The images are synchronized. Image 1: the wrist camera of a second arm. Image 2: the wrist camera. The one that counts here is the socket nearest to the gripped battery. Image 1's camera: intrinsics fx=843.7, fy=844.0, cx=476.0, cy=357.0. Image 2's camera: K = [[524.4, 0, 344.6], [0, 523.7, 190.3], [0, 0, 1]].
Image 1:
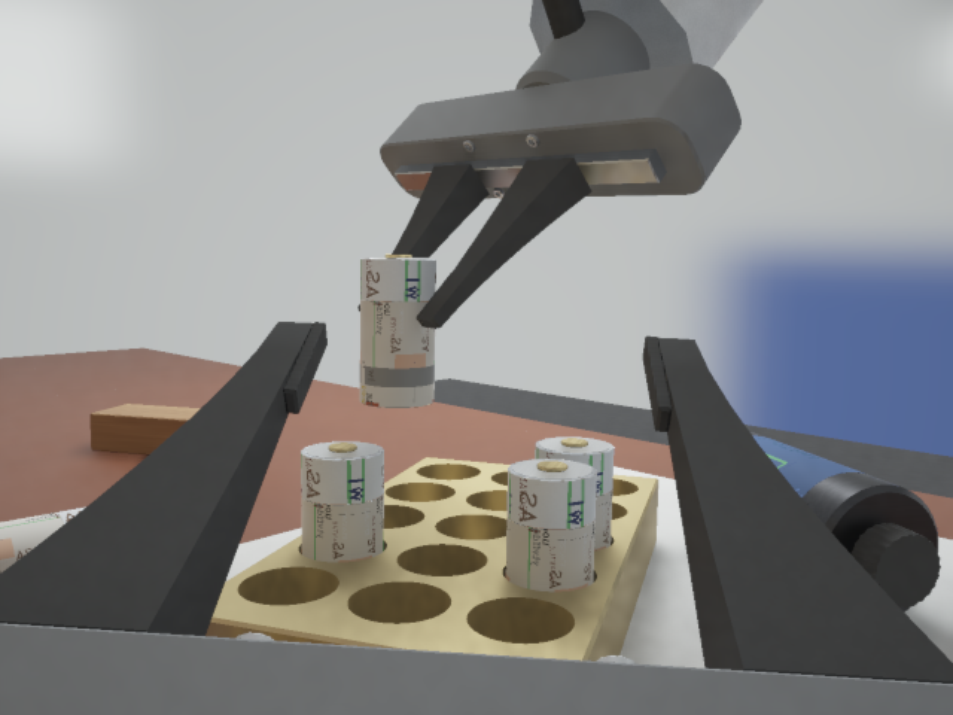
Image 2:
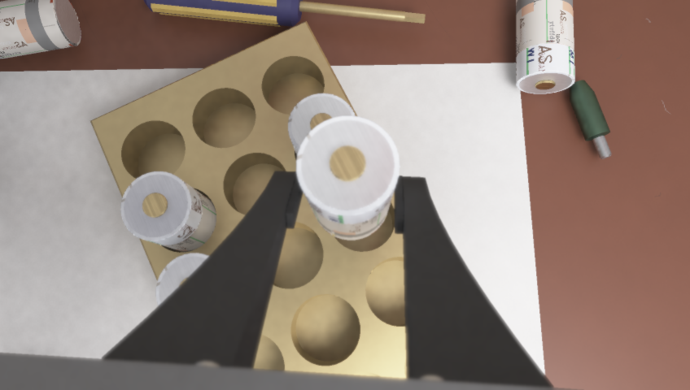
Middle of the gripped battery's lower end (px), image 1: [397, 401]
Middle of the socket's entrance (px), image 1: [385, 516]
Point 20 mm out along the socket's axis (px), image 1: [385, 461]
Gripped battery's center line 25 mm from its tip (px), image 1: [397, 330]
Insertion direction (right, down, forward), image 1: [-0.01, 0.99, 0.12]
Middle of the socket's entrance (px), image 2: [362, 218]
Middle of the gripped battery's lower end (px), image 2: [350, 202]
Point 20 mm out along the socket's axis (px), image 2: [362, 210]
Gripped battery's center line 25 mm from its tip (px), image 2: [349, 186]
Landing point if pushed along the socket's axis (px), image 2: [351, 221]
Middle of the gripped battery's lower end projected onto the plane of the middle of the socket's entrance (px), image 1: [396, 518]
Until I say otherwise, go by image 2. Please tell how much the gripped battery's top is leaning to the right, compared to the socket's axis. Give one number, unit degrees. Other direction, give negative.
-1
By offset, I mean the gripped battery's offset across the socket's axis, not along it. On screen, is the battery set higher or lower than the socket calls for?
lower
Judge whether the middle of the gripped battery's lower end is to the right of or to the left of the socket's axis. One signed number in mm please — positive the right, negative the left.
-4.5
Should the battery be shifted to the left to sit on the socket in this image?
No
